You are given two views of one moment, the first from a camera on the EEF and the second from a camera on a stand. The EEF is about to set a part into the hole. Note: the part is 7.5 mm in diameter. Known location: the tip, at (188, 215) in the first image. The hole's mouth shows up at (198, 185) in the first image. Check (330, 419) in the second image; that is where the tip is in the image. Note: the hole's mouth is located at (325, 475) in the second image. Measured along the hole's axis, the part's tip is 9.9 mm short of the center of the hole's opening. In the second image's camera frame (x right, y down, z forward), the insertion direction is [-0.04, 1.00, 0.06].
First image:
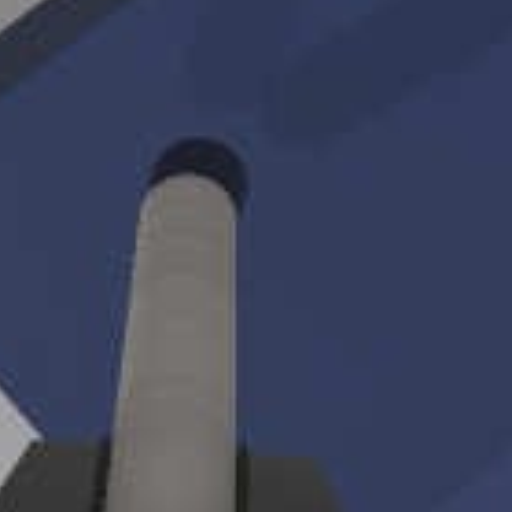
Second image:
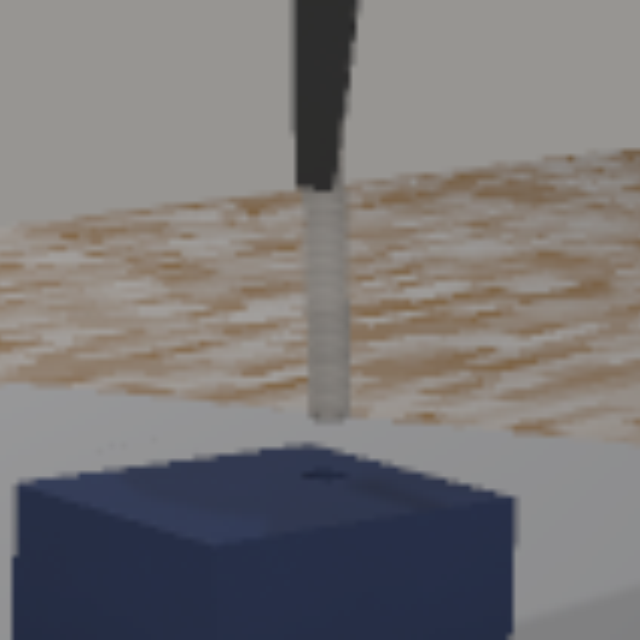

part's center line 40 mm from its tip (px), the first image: (173, 458)
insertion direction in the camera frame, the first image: [-0.02, -0.32, 0.95]
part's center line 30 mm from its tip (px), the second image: (325, 252)
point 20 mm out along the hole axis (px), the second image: (328, 363)
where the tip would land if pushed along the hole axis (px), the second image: (328, 474)
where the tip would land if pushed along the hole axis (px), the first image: (191, 177)
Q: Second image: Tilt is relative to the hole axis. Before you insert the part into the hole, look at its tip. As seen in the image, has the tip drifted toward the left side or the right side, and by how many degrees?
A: The right side, 3 degrees
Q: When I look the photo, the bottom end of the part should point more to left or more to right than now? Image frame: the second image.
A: left
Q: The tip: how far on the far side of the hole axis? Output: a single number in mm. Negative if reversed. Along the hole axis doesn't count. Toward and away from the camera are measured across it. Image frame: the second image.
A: 0.6
